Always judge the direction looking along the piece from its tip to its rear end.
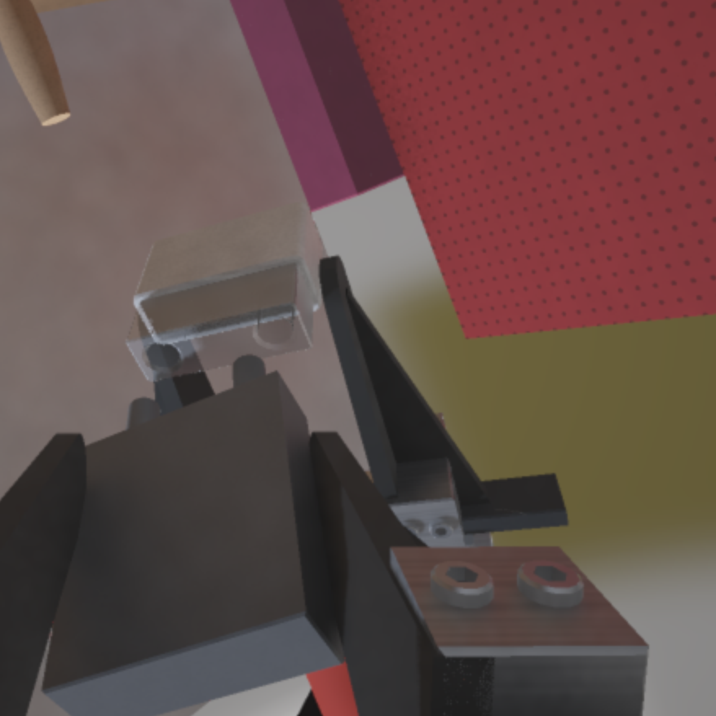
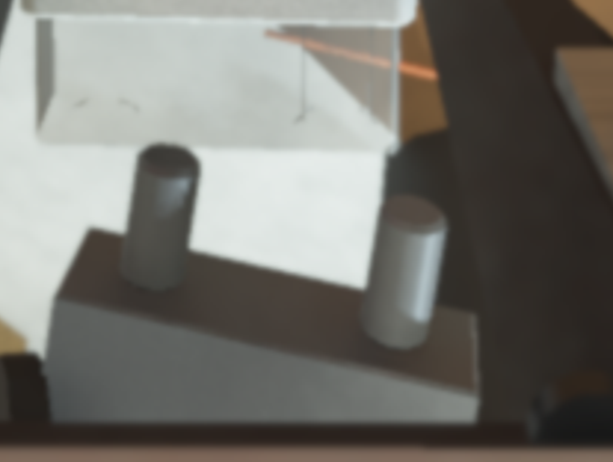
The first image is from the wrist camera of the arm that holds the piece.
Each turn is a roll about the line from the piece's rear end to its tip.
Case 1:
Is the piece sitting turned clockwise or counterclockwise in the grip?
Clockwise

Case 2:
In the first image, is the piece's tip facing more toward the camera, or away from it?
Away

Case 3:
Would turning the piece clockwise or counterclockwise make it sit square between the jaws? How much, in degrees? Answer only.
27 deg counterclockwise
